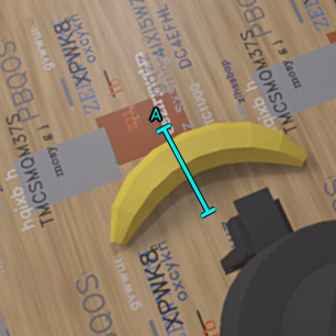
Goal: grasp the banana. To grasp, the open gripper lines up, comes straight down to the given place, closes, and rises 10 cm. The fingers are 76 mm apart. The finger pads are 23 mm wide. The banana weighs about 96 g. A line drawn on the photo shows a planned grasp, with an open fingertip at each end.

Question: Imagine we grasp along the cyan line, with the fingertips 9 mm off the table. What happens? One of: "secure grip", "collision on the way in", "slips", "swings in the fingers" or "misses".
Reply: secure grip
